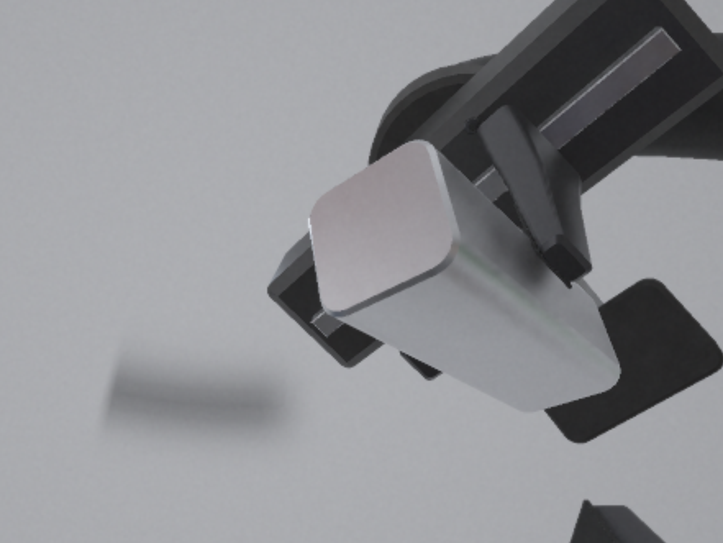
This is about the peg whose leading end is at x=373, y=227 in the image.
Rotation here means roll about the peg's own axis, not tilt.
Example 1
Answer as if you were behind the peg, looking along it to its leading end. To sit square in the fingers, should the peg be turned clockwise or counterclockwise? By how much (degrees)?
14.0° clockwise
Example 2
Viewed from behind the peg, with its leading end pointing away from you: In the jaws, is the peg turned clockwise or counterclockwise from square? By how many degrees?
14.0° counterclockwise
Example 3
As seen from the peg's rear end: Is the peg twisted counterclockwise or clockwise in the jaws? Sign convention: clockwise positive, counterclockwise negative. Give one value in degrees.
-14.0
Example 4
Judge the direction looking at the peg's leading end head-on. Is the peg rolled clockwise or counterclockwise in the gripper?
Clockwise
